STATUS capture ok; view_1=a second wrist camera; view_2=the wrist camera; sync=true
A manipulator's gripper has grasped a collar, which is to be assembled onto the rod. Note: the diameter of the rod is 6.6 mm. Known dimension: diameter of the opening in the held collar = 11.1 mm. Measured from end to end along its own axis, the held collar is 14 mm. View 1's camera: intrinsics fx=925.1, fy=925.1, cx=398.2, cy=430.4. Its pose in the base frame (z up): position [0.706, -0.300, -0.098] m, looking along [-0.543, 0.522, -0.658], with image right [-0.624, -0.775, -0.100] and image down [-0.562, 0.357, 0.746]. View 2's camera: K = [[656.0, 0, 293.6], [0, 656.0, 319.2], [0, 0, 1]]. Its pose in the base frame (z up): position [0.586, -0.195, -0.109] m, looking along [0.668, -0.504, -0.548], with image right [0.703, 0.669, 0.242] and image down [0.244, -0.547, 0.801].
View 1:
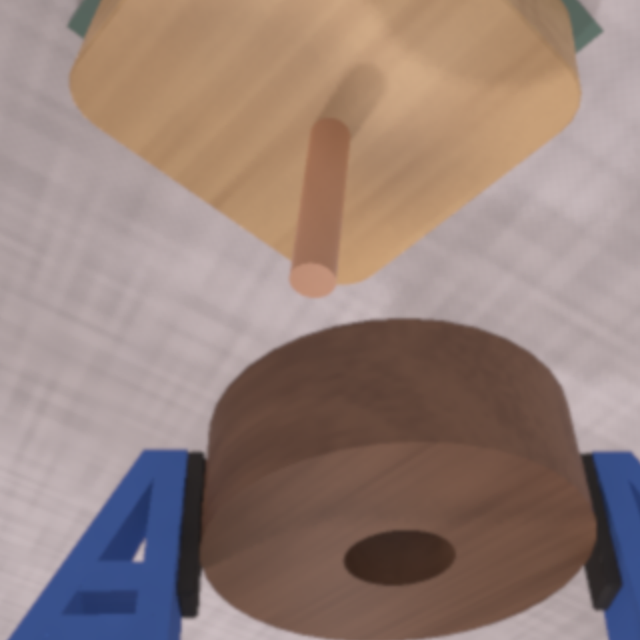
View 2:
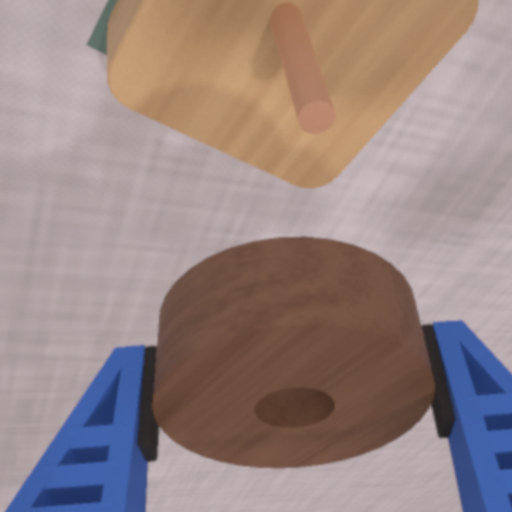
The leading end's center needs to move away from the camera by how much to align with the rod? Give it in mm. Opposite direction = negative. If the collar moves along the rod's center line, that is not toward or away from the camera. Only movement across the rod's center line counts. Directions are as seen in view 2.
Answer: -9.1
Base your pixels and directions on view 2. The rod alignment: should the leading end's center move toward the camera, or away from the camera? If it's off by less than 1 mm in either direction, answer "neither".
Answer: toward
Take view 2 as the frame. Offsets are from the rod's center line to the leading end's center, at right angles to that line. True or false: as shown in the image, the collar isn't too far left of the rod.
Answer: False
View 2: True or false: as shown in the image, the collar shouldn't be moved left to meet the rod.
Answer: True
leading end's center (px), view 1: (390, 441)
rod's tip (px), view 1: (312, 281)
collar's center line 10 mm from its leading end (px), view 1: (396, 520)
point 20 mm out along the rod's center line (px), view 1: (299, 391)
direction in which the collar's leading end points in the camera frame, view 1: [-0.07, -0.79, 0.60]
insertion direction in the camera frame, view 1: [0.03, -0.79, 0.61]
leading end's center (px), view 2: (288, 325)
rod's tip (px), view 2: (316, 117)
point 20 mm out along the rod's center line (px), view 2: (341, 195)
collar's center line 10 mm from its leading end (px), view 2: (292, 381)
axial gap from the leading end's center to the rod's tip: 34.8 mm
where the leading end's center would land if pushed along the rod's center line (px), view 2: (258, 176)
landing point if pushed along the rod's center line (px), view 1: (399, 228)
